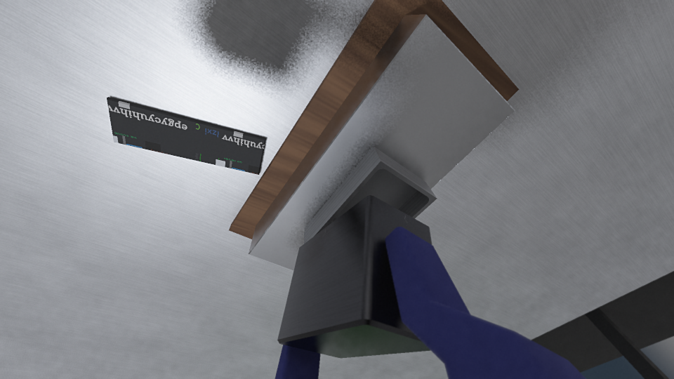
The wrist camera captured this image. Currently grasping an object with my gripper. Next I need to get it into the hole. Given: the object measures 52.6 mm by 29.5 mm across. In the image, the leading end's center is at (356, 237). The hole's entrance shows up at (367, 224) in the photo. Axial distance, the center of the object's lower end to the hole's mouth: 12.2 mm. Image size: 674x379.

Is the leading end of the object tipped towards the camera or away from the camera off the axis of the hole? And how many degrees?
12° towards
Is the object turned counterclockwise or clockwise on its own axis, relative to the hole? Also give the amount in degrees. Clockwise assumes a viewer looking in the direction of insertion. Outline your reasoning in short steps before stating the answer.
Across its leading end, its midline runs from (329, 225) to (381, 249)
Matched to the hole, that would run from (330, 224) to (381, 249)
So it's rolled about 2° counterclockwise
Final answer: 2° counterclockwise
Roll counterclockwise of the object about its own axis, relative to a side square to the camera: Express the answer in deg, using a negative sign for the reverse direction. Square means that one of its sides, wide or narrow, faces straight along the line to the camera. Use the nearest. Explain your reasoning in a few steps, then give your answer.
Across its leading end, its midline runs from (329, 225) to (381, 249)
Square to the camera, that would run from (324, 235) to (390, 240)
So it's rolled about 35° clockwise
Final answer: -35
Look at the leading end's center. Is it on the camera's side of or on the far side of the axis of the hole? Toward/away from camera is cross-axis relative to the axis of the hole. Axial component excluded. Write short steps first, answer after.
Leading end at (356, 237), hole at (367, 224)
Gap along the axis ≈ 12.2 mm
Pushed straight in, it lands at (352, 218)
Its miss has a component of 8.8 px towards the camera
Scale that way ≈ 1.59 px/mm
Offset = 8.8 / 1.59 = 5.5 mm
Final answer: Camera's side
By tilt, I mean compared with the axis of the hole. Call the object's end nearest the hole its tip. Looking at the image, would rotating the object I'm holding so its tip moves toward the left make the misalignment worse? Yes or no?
No
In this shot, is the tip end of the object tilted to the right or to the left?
It's tilted to the right.
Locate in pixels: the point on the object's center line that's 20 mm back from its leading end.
(353, 285)
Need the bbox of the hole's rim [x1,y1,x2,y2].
[308, 166, 431, 267]
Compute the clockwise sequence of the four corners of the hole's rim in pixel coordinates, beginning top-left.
(381, 166), (431, 199), (357, 267), (308, 247)
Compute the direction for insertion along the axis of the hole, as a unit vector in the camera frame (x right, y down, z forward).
[-0.09, -0.56, 0.82]
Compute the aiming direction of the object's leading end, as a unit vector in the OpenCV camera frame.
[0.11, -0.75, 0.65]
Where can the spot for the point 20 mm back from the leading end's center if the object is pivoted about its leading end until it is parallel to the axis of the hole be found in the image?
(365, 278)
